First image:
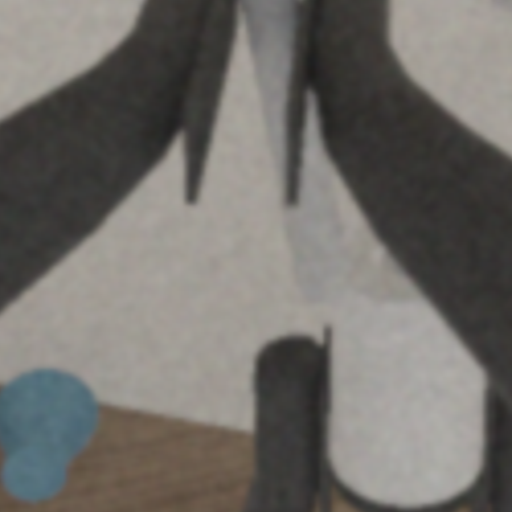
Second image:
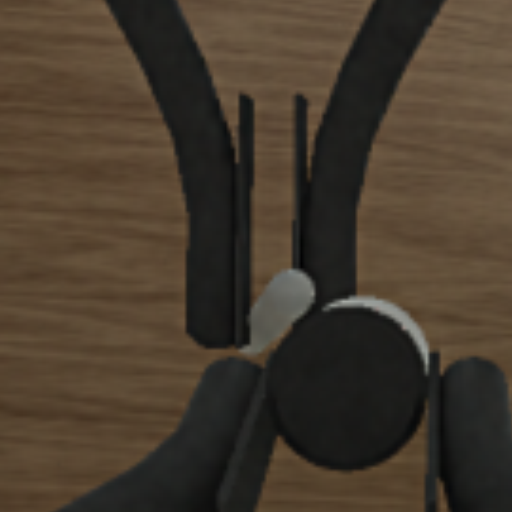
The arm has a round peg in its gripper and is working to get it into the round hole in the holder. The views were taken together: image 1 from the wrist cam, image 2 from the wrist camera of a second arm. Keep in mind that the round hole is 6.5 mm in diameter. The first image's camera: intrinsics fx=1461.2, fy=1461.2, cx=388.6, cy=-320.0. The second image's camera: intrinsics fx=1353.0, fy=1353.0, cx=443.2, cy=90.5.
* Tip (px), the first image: (329, 302)
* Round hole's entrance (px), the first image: (410, 256)
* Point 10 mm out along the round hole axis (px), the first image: (413, 166)
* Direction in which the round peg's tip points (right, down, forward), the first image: [0.19, 0.98, 0.02]
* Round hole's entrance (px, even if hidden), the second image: (361, 366)
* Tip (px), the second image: (293, 290)
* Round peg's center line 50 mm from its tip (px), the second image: (258, 330)
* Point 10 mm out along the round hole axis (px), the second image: (366, 359)
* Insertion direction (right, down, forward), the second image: [0.00, -0.12, -0.99]
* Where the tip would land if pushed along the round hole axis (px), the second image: (293, 290)
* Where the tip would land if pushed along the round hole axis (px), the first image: (329, 305)
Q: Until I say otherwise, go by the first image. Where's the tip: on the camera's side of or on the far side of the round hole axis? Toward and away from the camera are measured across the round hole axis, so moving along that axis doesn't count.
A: Camera's side
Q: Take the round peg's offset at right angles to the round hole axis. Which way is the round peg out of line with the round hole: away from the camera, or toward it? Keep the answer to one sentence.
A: It is out of line toward the camera.
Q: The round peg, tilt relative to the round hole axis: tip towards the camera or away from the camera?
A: Towards
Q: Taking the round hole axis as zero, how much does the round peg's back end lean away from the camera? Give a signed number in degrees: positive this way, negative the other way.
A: 9
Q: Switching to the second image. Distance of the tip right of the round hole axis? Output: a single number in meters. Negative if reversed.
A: -0.008
